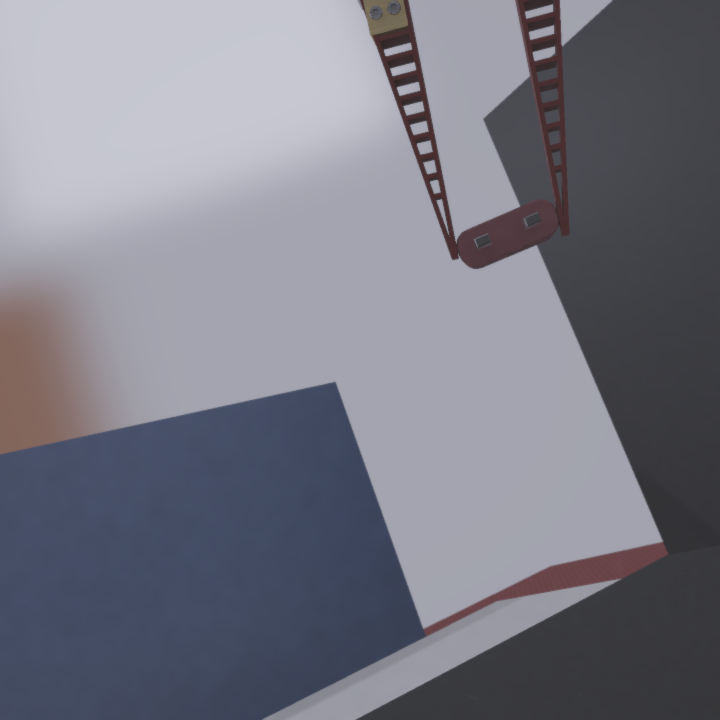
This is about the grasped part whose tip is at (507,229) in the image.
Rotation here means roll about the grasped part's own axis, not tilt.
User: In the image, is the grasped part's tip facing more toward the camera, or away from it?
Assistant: Toward

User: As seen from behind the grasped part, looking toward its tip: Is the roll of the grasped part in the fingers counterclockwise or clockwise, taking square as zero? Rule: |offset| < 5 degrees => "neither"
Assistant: Clockwise
